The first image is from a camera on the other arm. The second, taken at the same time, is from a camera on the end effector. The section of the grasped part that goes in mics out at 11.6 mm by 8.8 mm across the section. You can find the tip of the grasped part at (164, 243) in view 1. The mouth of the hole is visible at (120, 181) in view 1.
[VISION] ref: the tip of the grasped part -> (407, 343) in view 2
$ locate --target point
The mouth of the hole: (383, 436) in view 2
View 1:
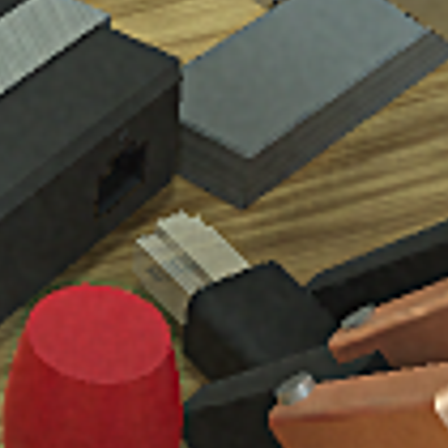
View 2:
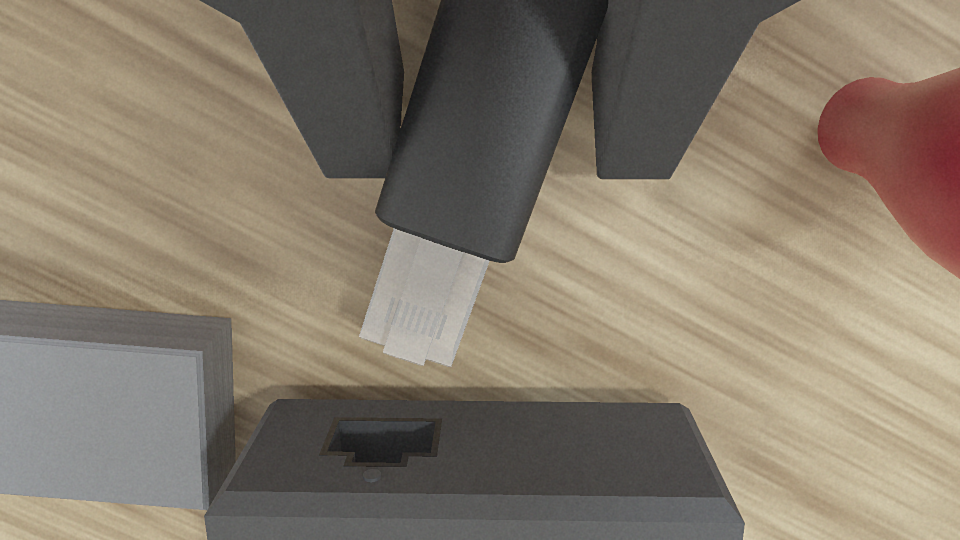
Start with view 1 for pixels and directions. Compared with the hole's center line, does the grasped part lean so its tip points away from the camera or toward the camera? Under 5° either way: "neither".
Away
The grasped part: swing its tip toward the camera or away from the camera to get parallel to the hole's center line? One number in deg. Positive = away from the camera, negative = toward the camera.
-12
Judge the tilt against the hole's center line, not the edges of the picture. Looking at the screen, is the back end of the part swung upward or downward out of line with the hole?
downward
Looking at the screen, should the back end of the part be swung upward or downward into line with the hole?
upward
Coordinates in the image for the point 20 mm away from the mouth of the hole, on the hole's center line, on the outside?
(233, 237)
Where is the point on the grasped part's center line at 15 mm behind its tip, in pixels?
(227, 305)
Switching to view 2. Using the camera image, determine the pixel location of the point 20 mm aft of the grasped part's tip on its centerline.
(459, 192)
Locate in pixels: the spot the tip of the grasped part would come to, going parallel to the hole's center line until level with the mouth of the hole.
(410, 416)
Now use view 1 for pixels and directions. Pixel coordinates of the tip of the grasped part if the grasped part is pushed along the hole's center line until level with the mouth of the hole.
(108, 214)
